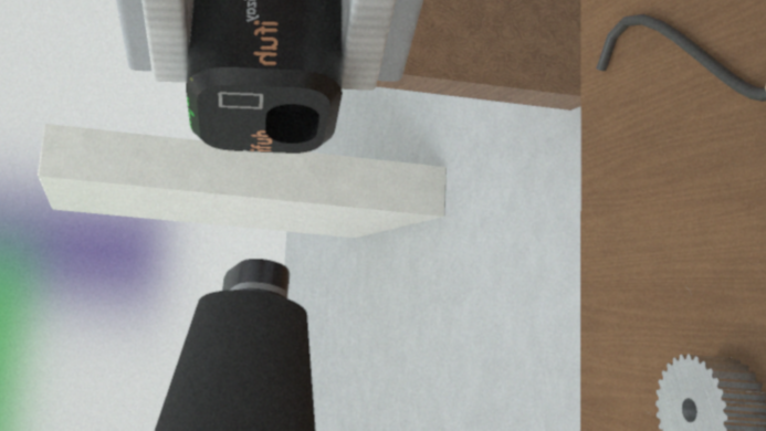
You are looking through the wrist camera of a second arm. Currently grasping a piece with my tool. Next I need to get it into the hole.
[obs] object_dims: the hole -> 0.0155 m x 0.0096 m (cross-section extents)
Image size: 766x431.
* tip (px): (256, 272)
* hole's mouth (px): (291, 124)
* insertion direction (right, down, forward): [0.05, -0.89, 0.46]
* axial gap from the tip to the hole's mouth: 27 mm
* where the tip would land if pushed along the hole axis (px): (263, 129)
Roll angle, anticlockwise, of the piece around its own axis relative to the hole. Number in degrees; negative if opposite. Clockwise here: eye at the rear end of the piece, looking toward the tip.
-23
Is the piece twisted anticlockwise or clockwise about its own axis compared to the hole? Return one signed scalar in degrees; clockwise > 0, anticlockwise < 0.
+23
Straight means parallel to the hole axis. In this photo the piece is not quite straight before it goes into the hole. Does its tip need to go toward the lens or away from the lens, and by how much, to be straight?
Toward the lens, 2°
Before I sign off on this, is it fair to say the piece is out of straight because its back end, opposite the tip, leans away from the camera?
No
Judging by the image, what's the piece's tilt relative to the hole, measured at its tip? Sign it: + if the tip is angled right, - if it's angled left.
5°
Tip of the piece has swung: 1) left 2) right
2
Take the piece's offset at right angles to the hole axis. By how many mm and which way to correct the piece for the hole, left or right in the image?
5 mm right
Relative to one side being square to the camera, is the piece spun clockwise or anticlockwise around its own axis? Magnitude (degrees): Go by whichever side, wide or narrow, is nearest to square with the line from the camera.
21 degrees clockwise
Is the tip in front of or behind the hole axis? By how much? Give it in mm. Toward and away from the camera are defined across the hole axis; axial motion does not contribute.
2 mm behind
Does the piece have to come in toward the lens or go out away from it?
in
